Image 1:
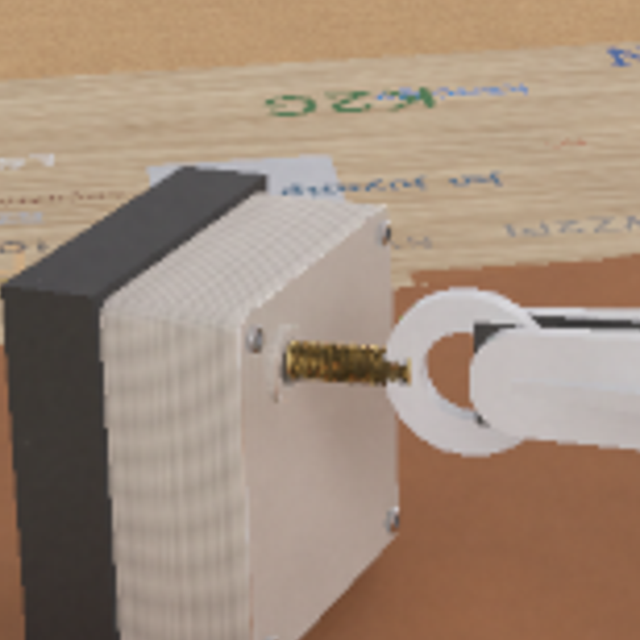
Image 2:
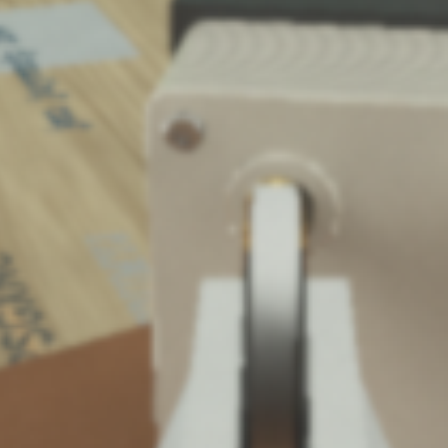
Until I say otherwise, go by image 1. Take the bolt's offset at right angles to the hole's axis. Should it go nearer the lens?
No

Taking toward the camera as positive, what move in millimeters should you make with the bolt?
-1 mm

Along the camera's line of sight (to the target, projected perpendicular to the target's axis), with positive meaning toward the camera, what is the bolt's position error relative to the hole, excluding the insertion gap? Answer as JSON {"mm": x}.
{"mm": 1}

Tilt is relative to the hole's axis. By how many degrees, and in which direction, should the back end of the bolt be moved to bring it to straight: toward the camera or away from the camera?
7.0°, toward the camera

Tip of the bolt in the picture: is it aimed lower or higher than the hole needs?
lower

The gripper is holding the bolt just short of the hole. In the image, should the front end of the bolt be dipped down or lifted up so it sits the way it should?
up
